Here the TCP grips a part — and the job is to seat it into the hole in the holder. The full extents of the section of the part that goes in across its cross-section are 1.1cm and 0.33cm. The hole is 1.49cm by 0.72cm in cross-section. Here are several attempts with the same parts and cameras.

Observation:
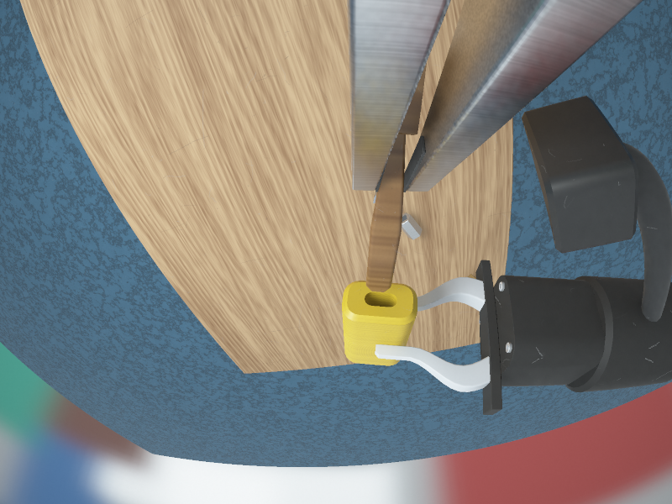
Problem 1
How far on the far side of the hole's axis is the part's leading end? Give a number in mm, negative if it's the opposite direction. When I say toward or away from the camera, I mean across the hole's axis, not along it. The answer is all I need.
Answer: 1
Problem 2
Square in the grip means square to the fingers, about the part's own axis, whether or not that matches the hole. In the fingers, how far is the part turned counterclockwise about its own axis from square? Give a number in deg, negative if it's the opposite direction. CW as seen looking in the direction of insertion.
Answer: -7
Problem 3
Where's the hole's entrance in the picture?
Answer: (380, 299)
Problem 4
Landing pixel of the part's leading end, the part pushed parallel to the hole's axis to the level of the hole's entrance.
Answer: (377, 297)
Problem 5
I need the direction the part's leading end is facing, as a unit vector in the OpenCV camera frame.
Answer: [0.02, 0.64, 0.77]

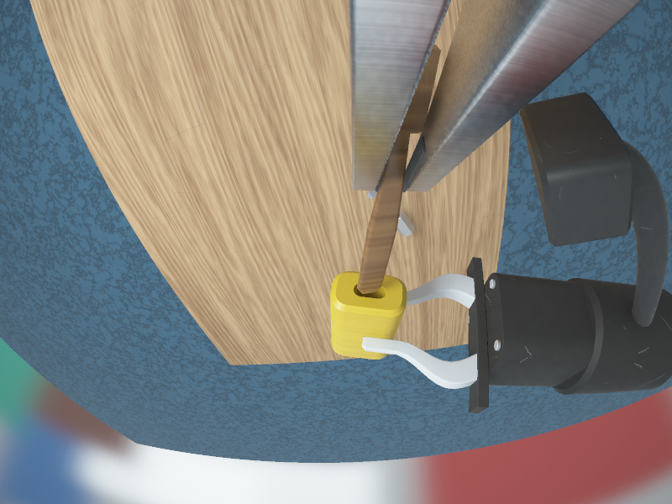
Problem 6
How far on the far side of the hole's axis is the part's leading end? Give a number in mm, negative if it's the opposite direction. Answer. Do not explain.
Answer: -2
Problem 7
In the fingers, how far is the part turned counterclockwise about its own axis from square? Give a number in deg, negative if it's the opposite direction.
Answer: 11
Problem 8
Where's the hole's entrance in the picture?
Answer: (370, 290)
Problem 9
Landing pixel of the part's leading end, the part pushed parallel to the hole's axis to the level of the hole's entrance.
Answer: (367, 295)
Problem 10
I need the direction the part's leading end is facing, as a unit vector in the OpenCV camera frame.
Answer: [-0.05, 0.64, 0.76]

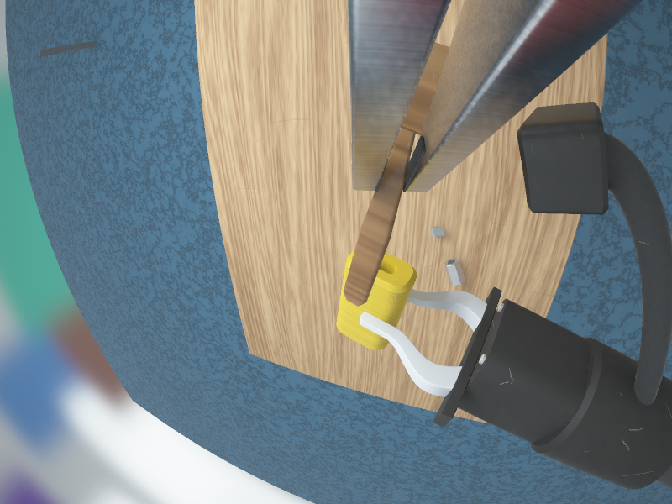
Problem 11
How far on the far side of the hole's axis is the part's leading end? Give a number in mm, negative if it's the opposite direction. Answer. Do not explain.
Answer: -28
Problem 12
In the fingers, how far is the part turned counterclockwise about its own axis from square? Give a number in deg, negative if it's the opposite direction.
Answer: -30
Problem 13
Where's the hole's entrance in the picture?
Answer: (383, 264)
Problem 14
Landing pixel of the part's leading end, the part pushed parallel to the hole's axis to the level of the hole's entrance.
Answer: (352, 305)
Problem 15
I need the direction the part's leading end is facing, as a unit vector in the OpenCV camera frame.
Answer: [-0.17, 0.71, 0.68]

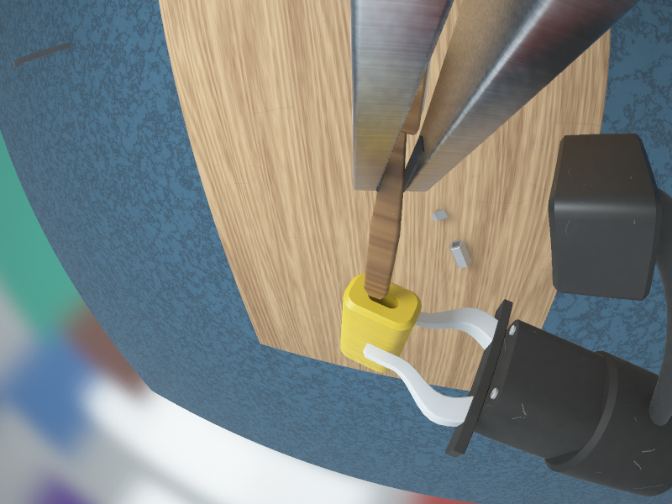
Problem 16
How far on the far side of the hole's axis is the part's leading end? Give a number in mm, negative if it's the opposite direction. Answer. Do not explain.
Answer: -1
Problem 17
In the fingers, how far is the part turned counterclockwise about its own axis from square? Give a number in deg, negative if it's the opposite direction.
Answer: -25
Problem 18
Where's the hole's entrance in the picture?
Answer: (383, 298)
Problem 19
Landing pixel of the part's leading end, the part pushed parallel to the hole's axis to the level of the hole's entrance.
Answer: (374, 298)
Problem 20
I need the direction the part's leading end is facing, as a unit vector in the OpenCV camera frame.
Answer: [0.00, 0.68, 0.74]

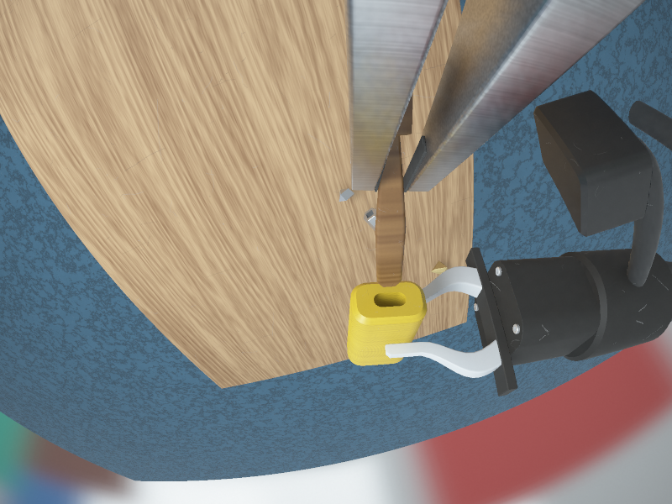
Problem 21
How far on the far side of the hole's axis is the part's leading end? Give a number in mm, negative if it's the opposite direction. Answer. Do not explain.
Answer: 4
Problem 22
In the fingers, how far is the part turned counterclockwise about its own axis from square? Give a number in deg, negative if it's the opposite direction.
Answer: 0
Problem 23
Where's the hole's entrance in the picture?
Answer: (390, 299)
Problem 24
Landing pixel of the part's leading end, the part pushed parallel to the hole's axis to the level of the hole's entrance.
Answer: (387, 290)
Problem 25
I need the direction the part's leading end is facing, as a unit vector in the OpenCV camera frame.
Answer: [0.11, 0.60, 0.79]
